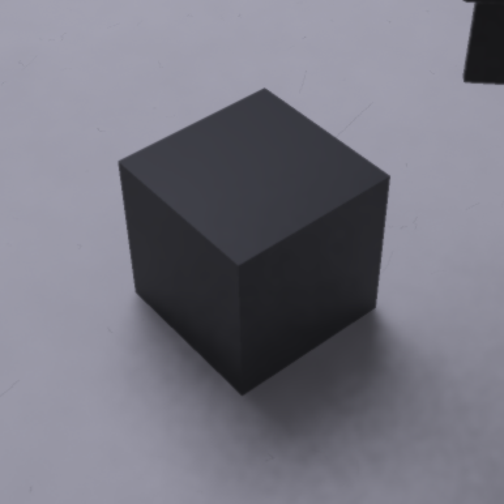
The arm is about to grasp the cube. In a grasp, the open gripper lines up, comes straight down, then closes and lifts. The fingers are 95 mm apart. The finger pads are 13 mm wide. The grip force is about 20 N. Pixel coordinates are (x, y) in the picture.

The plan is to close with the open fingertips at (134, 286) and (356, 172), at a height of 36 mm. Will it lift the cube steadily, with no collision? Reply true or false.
true
